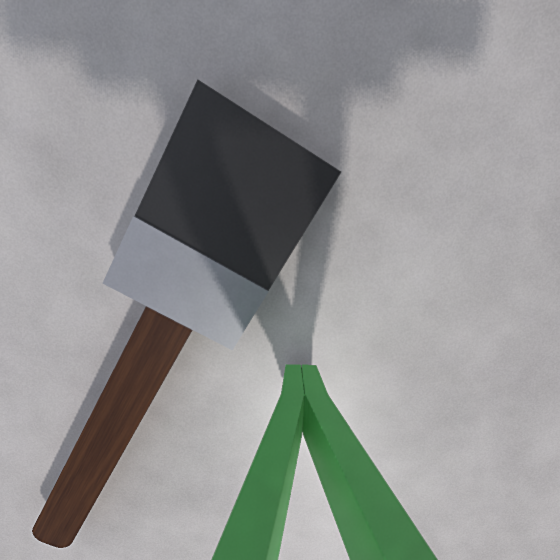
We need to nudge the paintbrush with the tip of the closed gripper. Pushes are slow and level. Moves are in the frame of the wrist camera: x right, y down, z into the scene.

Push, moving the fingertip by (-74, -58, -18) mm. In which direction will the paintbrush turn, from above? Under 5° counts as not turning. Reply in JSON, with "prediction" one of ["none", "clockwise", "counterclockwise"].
{"prediction": "counterclockwise"}
